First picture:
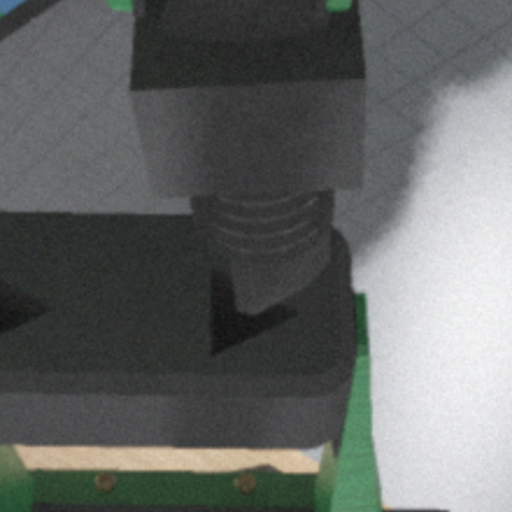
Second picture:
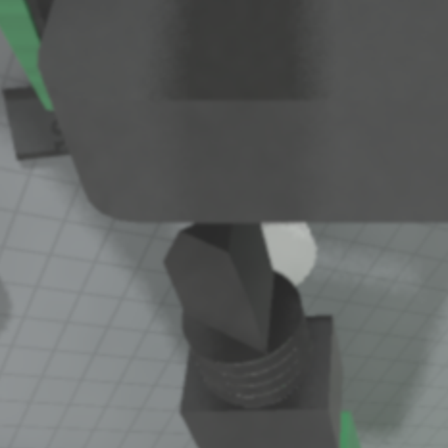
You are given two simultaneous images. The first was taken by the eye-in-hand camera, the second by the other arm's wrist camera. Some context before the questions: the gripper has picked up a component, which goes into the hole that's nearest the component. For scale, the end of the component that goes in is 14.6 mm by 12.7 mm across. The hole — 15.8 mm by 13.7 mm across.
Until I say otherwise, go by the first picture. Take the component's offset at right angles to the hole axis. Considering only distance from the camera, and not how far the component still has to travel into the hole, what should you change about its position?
Move it farther from the camera
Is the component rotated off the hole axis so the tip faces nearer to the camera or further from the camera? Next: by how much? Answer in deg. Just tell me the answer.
0°
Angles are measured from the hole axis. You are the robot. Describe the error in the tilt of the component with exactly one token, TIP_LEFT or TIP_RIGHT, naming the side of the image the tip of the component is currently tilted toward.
TIP_RIGHT
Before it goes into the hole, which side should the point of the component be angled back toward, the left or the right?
It should be angled back toward the left.
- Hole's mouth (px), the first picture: (240, 312)
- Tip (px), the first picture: (270, 290)
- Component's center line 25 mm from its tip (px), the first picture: (260, 175)
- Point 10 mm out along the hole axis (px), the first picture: (241, 274)
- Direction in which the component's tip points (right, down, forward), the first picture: [0.06, 0.58, 0.81]
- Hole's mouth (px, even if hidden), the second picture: (238, 155)
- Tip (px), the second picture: (213, 229)
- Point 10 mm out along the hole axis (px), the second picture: (247, 210)
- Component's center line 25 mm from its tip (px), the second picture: (249, 336)
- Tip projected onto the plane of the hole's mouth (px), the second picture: (201, 171)
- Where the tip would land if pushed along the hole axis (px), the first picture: (268, 328)
